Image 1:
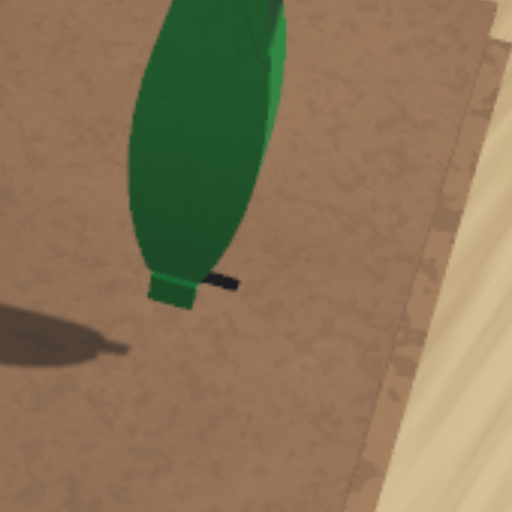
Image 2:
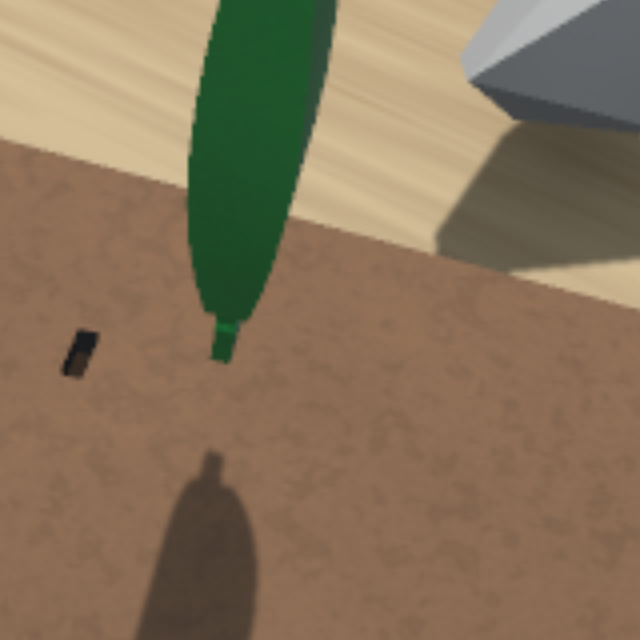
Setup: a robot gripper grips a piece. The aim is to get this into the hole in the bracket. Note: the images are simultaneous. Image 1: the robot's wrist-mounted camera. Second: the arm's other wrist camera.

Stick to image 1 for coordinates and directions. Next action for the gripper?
Swing the piece's tail end 2.5° to the left, pivoting on its leading end. Roll it 3.1° clockwise, as seen from its tail end. Shift the piece 4.0 mm to the right and 10.1 mm further from the camera. Then push it straight in.
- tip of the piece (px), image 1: [171, 299]
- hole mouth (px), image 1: [216, 279]
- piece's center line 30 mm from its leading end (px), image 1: [217, 55]
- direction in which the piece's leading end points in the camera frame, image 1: [-0.13, 0.64, 0.76]
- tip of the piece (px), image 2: [226, 341]
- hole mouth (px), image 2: [80, 353]
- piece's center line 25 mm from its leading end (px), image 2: [266, 63]
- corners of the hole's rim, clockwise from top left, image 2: [78, 327], [100, 334], [81, 380], [58, 373]
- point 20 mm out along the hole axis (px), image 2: [93, 159]
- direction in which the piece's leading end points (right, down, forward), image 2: [-0.10, 0.68, 0.73]
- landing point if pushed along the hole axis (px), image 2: [216, 413]
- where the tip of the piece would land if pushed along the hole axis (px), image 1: [164, 354]
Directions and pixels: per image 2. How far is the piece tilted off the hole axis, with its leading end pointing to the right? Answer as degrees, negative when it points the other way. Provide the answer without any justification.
-0.3
